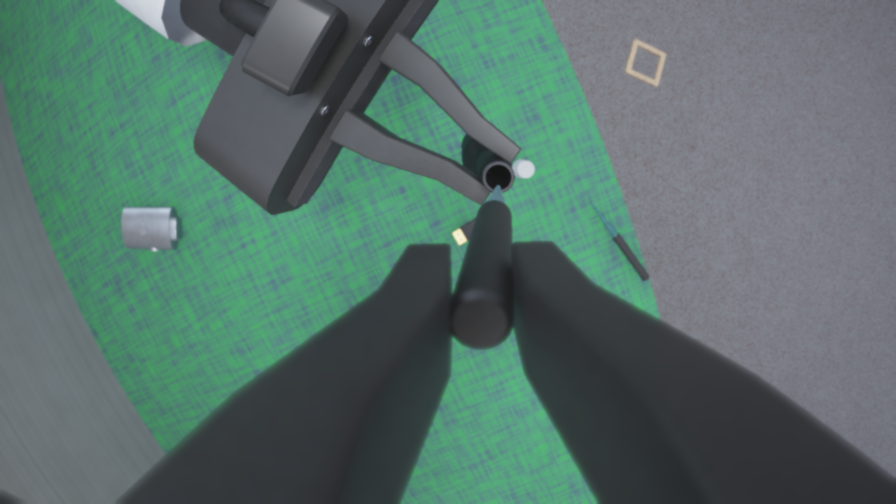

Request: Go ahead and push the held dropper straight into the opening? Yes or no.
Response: No. Swing the held dropper's tail end 6° right, pivoting on its tip. Shift the held dropper 3.9 mm up in the image. Then push it straight in.
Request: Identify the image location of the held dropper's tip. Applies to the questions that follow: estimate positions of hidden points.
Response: (498, 187)
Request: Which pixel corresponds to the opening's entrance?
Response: (498, 177)
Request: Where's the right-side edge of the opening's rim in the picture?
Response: (511, 177)
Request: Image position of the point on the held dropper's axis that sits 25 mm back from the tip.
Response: (496, 200)
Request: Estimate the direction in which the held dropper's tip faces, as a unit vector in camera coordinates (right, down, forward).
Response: [0.13, -0.31, 0.94]
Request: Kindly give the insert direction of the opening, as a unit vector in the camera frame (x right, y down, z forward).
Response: [0.02, -0.30, 0.95]
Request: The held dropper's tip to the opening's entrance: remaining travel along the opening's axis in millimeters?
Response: Unclear when looking along the axis: probably 0 to 8 mm. A side view would settle it.
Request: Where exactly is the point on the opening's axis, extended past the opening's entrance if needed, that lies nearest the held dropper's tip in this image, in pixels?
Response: (498, 177)
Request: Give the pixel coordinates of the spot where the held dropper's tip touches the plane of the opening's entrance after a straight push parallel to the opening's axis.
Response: (498, 187)
